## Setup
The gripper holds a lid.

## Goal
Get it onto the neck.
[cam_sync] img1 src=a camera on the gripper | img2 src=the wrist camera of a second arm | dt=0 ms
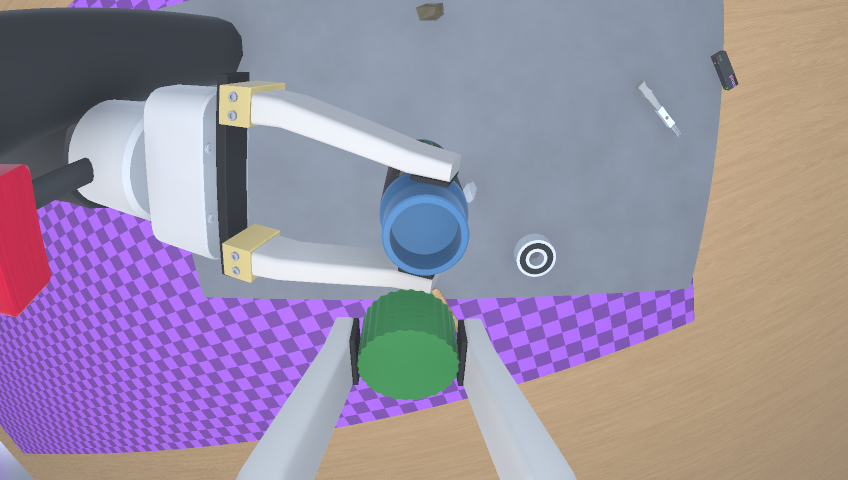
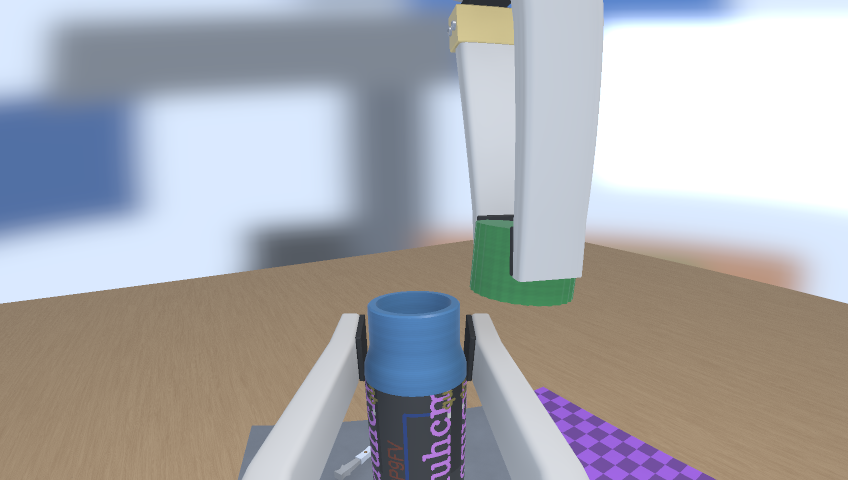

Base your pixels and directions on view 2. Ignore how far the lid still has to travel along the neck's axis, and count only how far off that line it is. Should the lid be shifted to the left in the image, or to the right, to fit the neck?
It should be shifted to the left.
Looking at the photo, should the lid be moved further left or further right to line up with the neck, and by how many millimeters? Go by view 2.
Further left, 38 mm
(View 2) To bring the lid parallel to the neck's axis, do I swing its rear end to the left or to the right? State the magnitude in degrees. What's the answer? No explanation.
Left, 5.6 degrees
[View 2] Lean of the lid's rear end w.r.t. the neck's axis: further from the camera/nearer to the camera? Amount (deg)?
Further, 1.2 degrees
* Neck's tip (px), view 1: x=425, y=237
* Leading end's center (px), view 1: x=408, y=326
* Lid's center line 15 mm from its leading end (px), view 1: x=408, y=352
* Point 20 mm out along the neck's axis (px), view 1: x=427, y=261
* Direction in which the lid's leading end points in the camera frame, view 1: [0.00, -0.49, 0.87]
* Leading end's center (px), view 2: x=521, y=291
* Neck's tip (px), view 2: x=413, y=302
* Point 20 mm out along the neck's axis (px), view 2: x=411, y=245
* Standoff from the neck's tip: 3 mm
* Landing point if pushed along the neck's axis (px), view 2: x=521, y=299
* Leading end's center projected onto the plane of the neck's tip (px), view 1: x=408, y=322
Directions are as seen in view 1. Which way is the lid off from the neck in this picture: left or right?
left
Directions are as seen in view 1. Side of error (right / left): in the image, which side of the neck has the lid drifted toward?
Left
